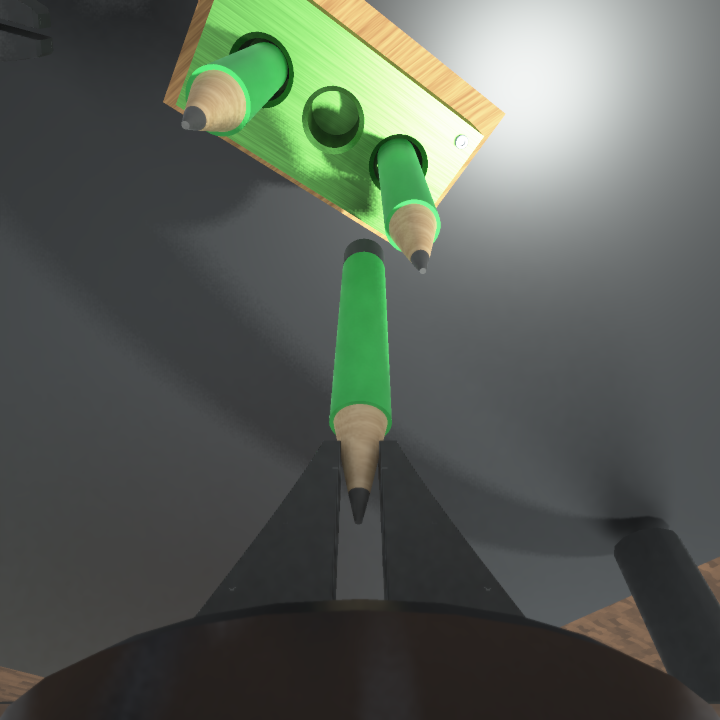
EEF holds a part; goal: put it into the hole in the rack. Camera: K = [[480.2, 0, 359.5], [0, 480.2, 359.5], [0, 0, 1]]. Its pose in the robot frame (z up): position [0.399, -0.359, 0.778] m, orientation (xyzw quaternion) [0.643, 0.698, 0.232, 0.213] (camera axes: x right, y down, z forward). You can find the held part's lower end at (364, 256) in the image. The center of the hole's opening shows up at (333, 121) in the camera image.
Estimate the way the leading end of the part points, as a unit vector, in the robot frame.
[-0.06, 0.01, -1.00]

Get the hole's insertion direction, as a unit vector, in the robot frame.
[0.00, 0.00, -1.00]

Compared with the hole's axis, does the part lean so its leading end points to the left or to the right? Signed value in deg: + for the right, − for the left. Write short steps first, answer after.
Leading end at (364, 256)
50 mm back along its center line: (362, 342)
If it were straight, that would be at (365, 334)
The difference has a component of 2.3 px to the left
At about 3.63 px/mm, that's 2.3 / 3.63 = 0.6 mm
Its rear end leans asin(0.6 / 50) = 1° that way, so its leading end points to the right
Answer: 1

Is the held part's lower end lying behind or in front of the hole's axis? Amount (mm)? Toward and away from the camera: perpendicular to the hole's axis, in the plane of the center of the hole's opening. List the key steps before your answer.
Leading end at (364, 256), hole at (333, 121)
Gap along the axis ≈ 19.0 mm
Pushed straight in, it lands at (363, 235)
Its miss has a component of 110.9 px away from the viewer
Scale that way ≈ 2.81 px/mm
Offset = 110.9 / 2.81 = 39.5 mm
Answer: 39.5 mm behind

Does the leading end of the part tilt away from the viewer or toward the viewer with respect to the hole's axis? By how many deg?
4 degrees toward

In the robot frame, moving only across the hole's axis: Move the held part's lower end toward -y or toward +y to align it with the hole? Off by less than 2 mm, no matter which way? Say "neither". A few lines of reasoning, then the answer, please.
Move to the right ≈ -13.3 mm, along [-0.01, 1.00, 0.00]
Move away from the viewer ≈ -39.4 mm, along [1.00, 0.01, 0.00]
y: -13.3 × 1.0 + -39.4 × 0.01 = -13.7 mm
Answer: -y
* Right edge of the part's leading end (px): (381, 257)
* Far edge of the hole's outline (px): (332, 149)
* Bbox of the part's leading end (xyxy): [346, 240, 381, 271]
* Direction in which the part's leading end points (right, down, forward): [0.02, -0.65, 0.76]
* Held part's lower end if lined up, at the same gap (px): (330, 133)
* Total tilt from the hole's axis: 4 degrees
